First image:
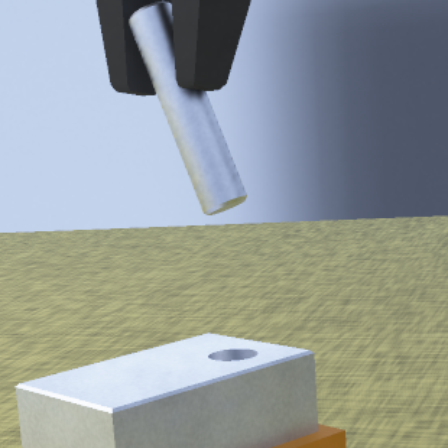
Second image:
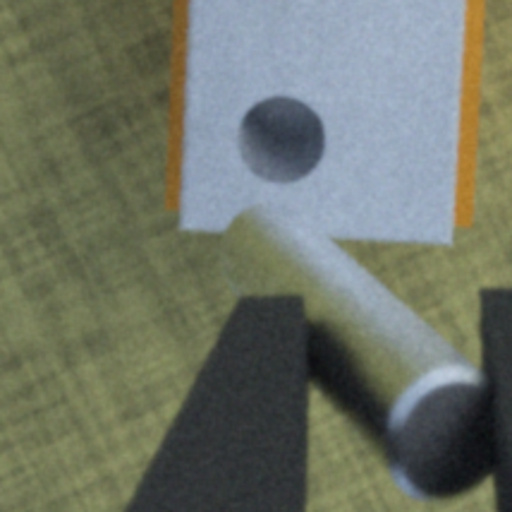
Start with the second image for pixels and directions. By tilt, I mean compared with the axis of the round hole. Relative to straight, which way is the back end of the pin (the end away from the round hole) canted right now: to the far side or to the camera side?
Camera side
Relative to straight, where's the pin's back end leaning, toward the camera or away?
It's leaning toward the camera.
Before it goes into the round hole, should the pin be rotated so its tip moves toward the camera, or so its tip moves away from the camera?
It should be rotated so its tip moves toward the camera.
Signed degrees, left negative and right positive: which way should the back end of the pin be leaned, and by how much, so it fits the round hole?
-20°
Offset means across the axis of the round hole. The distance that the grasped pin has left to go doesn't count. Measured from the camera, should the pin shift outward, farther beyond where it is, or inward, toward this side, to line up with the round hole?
Inward
